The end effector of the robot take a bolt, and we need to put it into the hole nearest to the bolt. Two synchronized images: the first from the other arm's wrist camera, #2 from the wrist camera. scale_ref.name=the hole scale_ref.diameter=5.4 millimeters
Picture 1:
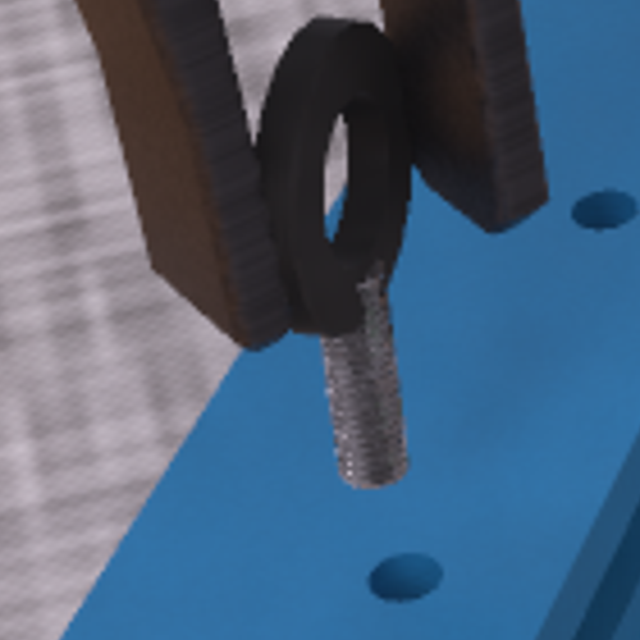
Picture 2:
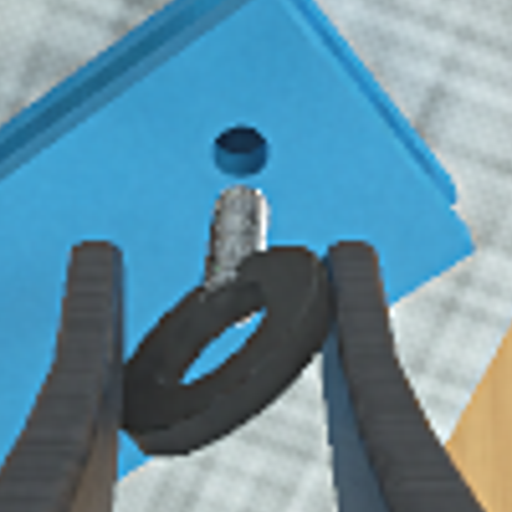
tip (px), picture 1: (374, 470)
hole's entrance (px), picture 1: (405, 577)
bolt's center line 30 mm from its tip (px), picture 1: (321, 73)
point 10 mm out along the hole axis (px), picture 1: (382, 465)
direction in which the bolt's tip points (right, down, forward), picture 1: [0.06, 0.74, 0.67]
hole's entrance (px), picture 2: (240, 152)
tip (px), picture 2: (241, 208)
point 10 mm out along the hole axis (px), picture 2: (242, 199)
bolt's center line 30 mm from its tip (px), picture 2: (215, 402)
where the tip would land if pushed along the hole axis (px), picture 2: (239, 167)
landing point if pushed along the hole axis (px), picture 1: (394, 566)

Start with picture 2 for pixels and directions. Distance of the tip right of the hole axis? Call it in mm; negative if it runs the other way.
0

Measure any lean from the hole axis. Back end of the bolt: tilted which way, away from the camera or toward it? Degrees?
Away from the camera, 2°

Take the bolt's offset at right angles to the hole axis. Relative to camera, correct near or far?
Near

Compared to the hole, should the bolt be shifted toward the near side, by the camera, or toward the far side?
Toward the near side, 2 mm.

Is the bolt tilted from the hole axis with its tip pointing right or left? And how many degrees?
right, 5°

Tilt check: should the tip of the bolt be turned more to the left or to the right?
left

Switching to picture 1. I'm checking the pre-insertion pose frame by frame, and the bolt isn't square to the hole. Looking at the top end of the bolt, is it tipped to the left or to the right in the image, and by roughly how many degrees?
To the right, about 4°

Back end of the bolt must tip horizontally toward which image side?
Left

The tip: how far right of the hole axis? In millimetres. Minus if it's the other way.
-1
